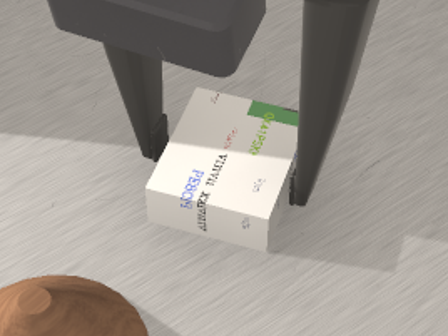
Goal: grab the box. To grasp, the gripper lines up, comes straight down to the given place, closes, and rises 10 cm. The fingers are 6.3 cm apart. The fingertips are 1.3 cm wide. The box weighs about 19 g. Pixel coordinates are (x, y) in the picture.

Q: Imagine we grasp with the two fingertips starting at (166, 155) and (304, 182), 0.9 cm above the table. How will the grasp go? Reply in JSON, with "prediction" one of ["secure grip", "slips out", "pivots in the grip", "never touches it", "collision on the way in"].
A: {"prediction": "secure grip"}
